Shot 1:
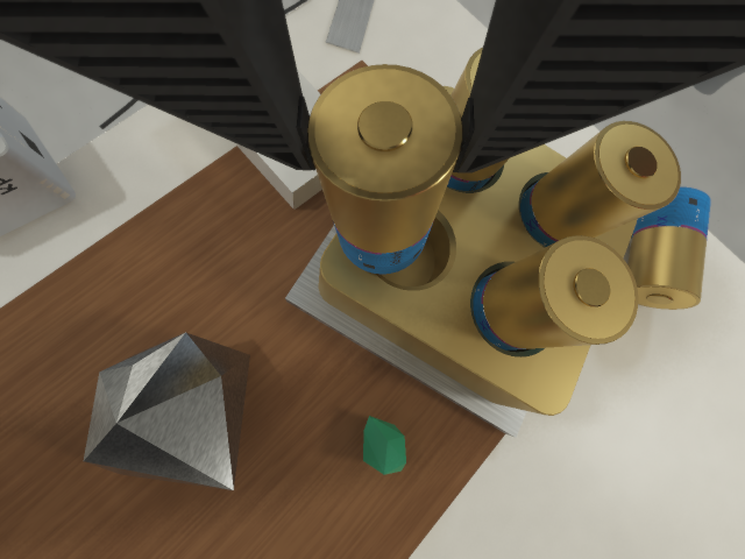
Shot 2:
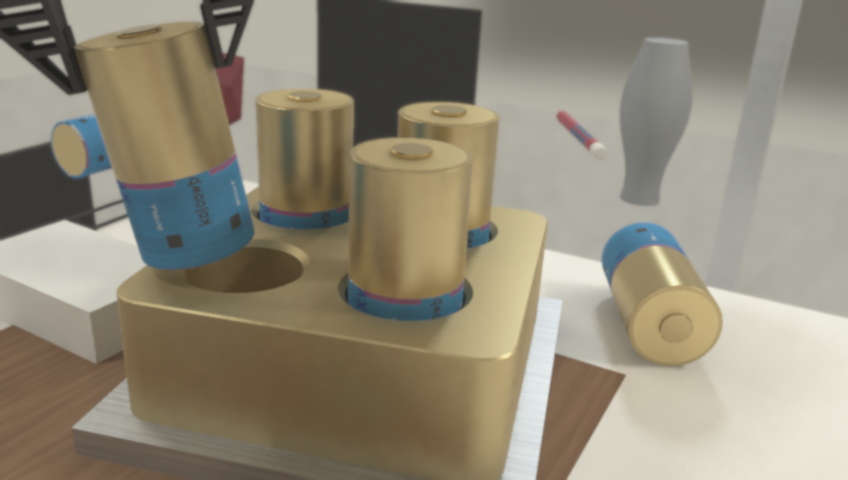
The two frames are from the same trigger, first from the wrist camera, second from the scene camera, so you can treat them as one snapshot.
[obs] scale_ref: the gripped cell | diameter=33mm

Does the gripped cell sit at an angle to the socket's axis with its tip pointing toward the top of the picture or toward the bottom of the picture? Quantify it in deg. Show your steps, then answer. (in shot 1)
Tip at (382, 232)
50 mm back along its center line: (384, 157)
If it were straight, that would be at (421, 159)
The difference has a component of 0.8 px toward the top of the picture
At about 3.72 px/mm, that's 0.8 / 3.72 = 0.2 mm
Its top leans asin(0.2 / 50) = 0° that way
Final answer: 0°
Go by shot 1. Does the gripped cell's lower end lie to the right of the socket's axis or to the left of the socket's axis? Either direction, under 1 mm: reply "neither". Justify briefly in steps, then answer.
Tip at (382, 232), socket at (410, 243)
Gap along the axis ≈ 6.9 mm
Pushed straight in, it lands at (379, 238)
Its miss has a component of 31.2 px to the left
Scale that way ≈ 2.46 px/mm
Offset = 31.2 / 2.46 = 12.7 mm
Final answer: Left
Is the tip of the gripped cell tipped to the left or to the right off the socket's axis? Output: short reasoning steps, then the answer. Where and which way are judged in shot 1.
Tip at (382, 232)
50 mm back along its center line: (384, 157)
If it were straight, that would be at (421, 159)
The difference has a component of 36.4 px to the left
At about 4.05 px/mm, that's 36.4 / 4.05 = 9.0 mm
Its top leans asin(9.0 / 50) = 10° that way, so its tip points to the right
Final answer: Right
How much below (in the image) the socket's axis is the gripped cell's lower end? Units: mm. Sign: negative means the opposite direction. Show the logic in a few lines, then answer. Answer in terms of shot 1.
Tip at (382, 232), socket at (410, 243)
Gap along the axis ≈ 6.9 mm
Pushed straight in, it lands at (379, 238)
Its miss has a component of 3.1 px toward the top of the picture
Scale that way ≈ 2.39 px/mm
Offset = 3.1 / 2.39 = 1.3 mm
Final answer: -1.3
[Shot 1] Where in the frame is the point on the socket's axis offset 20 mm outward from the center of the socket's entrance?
(425, 224)
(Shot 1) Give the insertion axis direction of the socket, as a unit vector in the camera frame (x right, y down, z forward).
[-0.16, 0.22, 0.96]
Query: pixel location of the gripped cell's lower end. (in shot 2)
(199, 243)
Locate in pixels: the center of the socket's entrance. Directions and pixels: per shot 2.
(244, 263)
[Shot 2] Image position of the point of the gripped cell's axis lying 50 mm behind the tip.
(151, 75)
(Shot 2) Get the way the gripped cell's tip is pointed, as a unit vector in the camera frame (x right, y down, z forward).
[0.13, 0.89, 0.43]
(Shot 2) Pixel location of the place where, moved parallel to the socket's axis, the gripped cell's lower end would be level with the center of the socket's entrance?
(200, 265)
